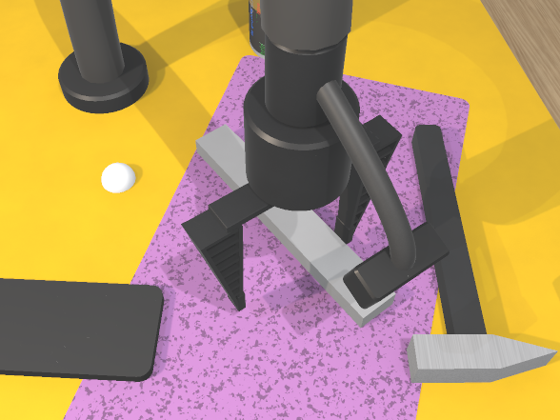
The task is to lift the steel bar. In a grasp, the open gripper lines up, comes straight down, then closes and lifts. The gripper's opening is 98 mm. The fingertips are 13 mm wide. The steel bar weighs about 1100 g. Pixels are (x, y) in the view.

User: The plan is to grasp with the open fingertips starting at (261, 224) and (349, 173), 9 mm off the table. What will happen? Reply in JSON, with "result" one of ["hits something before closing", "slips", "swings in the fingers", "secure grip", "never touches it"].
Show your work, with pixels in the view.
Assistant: Way in: clear.
The fingers overlap it by 8 mm from their tips.
Width at the pads: 35 mm
Once gripped, the pads press on it head-on.
Weight: about 1100 g
Center of mass: (286, 216), 6 mm horizontally from the middle of where it's gripped
The pads can hold that.
Answer: {"result": "secure grip"}
